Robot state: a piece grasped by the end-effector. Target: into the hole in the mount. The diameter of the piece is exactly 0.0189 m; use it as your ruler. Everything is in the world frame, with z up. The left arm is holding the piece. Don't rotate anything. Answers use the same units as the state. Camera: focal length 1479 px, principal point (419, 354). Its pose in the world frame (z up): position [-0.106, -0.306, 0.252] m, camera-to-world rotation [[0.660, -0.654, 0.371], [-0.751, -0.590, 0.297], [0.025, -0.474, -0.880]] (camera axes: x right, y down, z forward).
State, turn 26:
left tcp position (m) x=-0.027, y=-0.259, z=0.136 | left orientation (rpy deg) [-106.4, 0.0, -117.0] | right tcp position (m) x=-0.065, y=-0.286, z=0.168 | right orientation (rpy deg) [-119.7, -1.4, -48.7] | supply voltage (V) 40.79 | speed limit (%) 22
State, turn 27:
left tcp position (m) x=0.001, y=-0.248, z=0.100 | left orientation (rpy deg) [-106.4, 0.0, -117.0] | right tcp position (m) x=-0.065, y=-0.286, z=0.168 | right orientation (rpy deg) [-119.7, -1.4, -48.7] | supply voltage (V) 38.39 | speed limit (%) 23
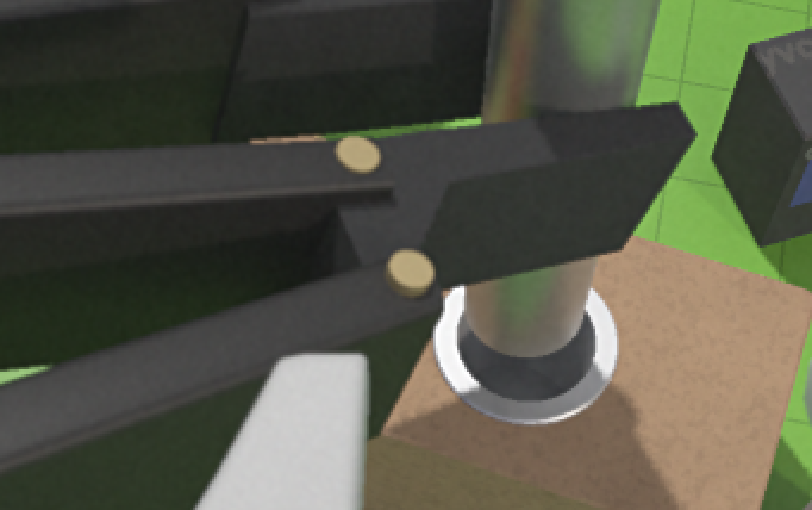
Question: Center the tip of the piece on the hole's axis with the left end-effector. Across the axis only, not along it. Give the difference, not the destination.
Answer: x=0.001, y=-0.001, z=0.000
